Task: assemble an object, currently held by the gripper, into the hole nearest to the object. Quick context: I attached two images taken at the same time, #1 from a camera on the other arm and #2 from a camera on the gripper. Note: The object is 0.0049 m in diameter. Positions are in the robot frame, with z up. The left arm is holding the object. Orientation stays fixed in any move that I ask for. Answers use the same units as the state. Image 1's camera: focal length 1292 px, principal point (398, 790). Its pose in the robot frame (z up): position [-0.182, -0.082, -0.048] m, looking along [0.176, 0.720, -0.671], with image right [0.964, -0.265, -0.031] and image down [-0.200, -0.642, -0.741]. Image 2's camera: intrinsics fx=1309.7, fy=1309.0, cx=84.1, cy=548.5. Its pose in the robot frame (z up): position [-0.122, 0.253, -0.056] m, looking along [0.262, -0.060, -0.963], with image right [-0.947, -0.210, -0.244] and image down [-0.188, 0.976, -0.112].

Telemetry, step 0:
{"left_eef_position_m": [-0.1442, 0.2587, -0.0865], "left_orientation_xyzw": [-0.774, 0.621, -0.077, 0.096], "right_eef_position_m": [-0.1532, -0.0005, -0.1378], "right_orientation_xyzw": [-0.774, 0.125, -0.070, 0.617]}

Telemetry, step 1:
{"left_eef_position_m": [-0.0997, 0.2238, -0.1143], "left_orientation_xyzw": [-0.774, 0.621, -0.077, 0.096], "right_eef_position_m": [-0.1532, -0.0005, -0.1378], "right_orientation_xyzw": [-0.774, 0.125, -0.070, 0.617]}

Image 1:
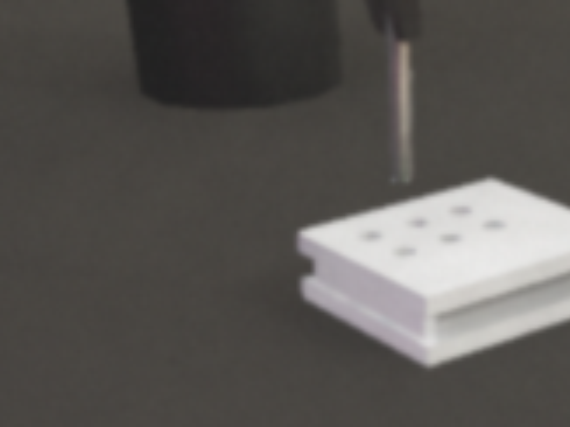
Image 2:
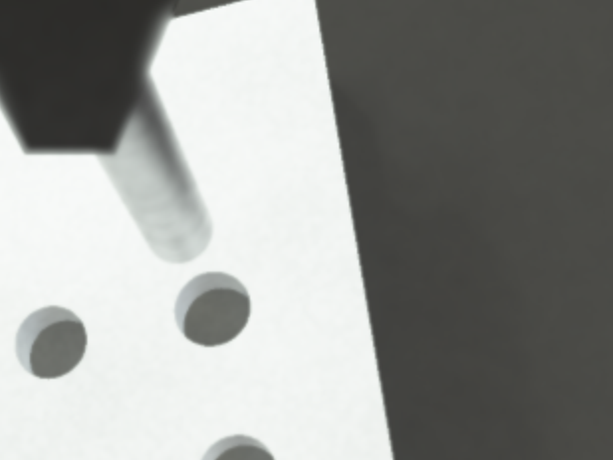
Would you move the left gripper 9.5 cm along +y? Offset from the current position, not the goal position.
[0.0000, 0.0950, 0.0000]
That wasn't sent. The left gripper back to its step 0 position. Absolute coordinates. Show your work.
Now at [-0.0997, 0.2238, -0.1143]
Move by [-0.0445, 0.0349, 0.0278]
x: -0.0997 - 0.0445 = -0.1442
y: 0.2238 + 0.0349 = 0.2587
z: -0.1143 + 0.0278 = -0.0865
Answer: [-0.1442, 0.2587, -0.0865]
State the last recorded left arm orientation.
[-0.774, 0.621, -0.077, 0.096]
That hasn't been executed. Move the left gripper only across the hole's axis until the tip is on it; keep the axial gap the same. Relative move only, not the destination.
[0.0001, 0.0007, 0.0000]
